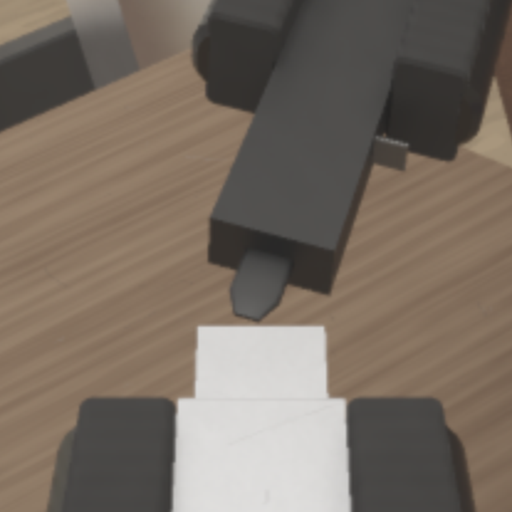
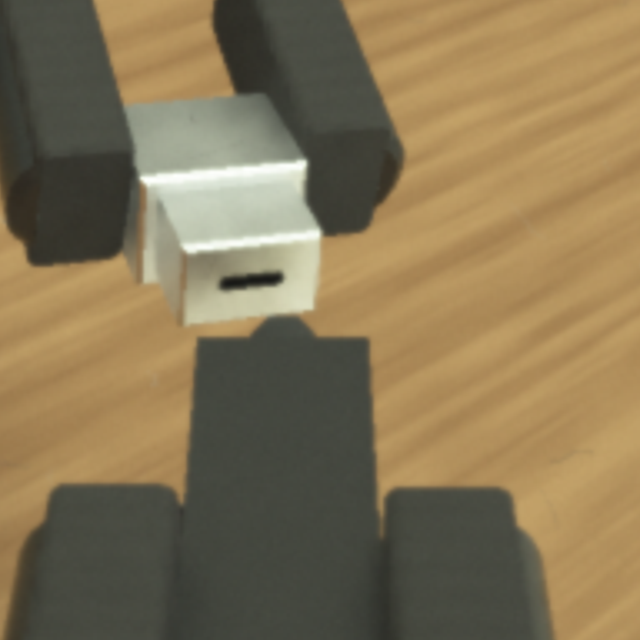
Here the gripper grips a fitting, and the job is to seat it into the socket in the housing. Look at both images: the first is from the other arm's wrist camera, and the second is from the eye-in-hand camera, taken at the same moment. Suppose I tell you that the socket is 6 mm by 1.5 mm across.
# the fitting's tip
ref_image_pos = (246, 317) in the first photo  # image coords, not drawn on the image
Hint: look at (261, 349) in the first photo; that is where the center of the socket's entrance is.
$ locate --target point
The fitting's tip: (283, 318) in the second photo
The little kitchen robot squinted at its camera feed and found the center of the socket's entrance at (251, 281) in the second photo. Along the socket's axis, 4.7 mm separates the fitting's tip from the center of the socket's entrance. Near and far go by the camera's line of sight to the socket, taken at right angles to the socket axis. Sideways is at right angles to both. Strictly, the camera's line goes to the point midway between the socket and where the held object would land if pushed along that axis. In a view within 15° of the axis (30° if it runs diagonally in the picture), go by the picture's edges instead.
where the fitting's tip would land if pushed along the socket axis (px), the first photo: (246, 355)
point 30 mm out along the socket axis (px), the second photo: (362, 499)
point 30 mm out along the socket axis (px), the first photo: (261, 134)
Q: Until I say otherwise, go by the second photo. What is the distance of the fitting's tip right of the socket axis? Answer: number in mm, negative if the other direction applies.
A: 0.9
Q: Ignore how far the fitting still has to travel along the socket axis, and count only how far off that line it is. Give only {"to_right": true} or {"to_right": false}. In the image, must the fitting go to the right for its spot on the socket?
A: {"to_right": false}
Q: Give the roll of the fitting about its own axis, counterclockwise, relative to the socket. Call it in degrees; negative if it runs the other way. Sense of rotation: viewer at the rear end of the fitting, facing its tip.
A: 2.7
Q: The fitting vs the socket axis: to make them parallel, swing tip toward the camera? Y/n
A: yes
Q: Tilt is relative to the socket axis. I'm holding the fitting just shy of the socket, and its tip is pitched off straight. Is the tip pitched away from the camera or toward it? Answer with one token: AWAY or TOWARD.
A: AWAY
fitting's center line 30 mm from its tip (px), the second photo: (280, 555)
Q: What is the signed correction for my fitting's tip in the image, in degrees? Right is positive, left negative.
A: -15.1°
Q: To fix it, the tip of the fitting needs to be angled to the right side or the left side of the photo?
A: It needs to be angled to the left side.
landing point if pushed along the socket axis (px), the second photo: (267, 288)
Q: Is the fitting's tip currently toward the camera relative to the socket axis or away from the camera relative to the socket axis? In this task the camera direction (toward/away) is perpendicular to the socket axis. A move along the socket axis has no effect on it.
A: away
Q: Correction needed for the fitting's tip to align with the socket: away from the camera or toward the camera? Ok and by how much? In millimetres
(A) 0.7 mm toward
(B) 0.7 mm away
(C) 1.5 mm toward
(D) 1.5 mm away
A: C
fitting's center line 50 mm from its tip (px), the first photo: (363, 13)
